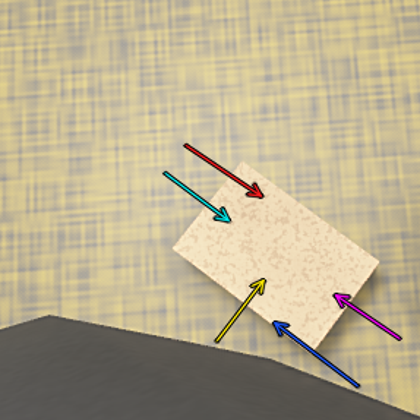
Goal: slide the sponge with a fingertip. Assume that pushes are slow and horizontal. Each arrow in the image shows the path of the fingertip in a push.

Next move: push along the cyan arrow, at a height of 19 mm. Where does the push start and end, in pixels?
From (165, 173) to (228, 220)

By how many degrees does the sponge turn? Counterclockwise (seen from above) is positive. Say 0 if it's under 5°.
0
